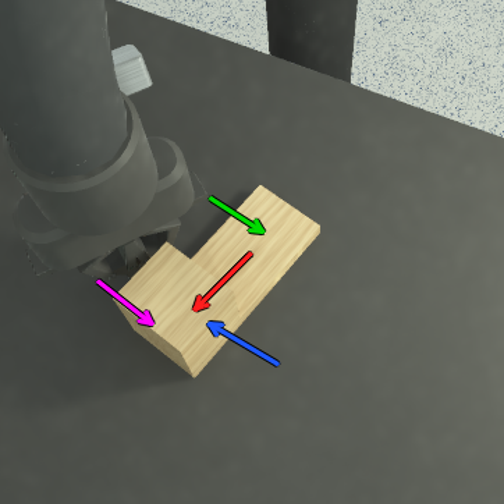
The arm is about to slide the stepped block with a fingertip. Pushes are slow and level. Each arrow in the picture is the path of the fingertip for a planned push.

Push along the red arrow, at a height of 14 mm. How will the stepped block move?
It slides along with almost no turn.
